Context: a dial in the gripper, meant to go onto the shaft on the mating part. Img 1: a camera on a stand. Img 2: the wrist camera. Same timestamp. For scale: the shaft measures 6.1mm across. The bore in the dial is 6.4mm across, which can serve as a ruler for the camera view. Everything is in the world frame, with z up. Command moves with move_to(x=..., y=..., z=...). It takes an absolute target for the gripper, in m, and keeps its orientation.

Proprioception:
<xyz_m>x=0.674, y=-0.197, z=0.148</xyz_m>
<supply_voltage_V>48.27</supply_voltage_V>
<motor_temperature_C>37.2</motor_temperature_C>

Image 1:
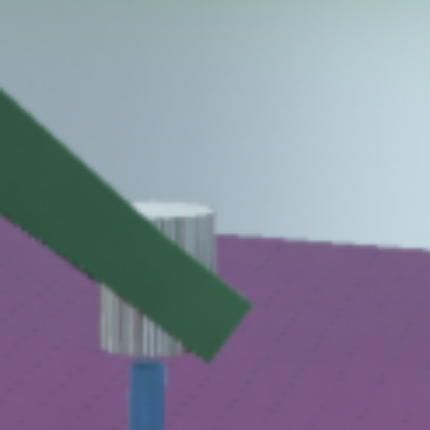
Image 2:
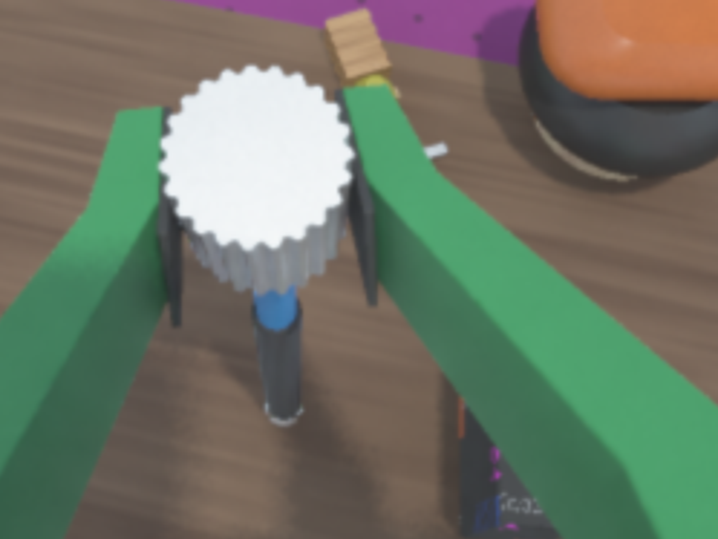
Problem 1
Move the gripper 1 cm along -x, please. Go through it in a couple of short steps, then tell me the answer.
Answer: Now at x=0.674, y=-0.197, z=0.148
Move by x=-0.010, y=0.000, z=0.000
x: 0.674 - 0.010 = 0.664
y: -0.197 + 0.000 = -0.197
z: 0.148 + 0.000 = 0.148
Answer: move_to(x=0.664, y=-0.197, z=0.148)
